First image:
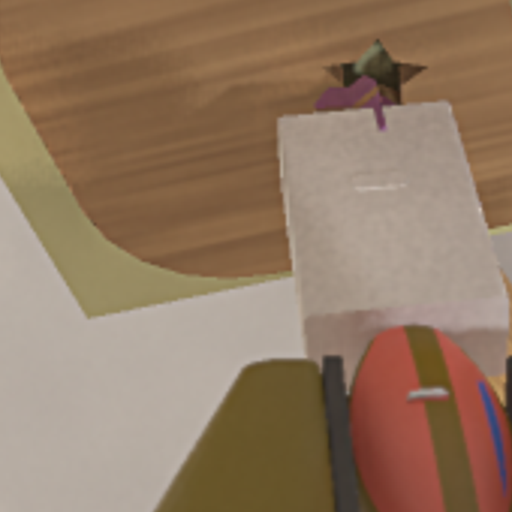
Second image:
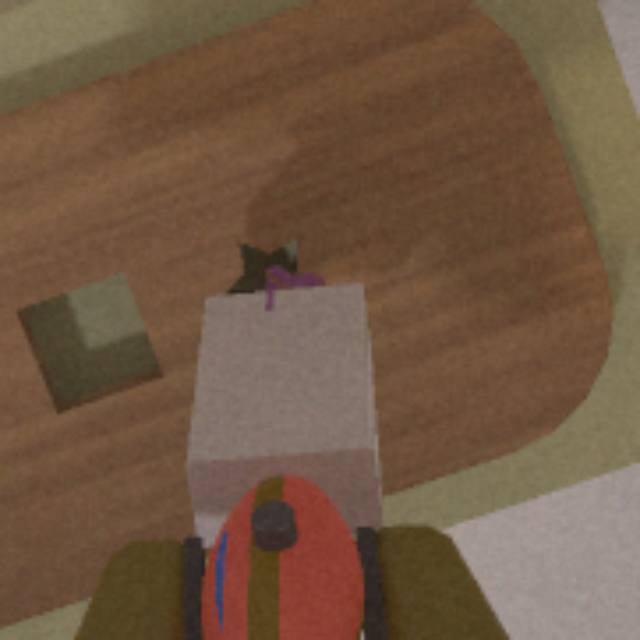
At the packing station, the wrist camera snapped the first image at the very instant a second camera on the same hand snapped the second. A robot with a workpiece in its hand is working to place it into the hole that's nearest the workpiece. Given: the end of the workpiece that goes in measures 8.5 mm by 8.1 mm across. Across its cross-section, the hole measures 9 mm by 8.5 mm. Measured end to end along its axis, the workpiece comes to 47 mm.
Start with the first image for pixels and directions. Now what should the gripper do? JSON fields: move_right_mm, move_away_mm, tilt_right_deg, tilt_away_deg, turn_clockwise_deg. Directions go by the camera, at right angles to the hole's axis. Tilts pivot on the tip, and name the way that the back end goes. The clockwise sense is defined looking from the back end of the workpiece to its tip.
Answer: {"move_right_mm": 1.8, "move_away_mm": 0.2, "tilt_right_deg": -4, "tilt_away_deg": 9, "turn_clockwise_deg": -13}
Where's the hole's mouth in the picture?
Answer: (373, 79)
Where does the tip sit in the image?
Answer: (355, 100)
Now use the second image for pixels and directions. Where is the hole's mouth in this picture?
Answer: (270, 280)
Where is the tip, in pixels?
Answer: (289, 288)
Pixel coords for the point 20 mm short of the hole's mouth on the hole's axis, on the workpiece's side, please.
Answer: (272, 375)
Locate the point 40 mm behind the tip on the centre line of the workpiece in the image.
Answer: (282, 619)
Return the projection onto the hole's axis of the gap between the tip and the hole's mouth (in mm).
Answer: 2.4 mm
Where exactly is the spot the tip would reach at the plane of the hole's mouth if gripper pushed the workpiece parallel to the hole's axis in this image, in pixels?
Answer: (289, 278)
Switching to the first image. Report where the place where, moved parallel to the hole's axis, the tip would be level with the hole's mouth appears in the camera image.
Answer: (352, 79)
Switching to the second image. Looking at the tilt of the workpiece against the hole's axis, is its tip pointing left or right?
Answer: right
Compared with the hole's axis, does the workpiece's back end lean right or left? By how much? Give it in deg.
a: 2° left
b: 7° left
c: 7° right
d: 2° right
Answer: a
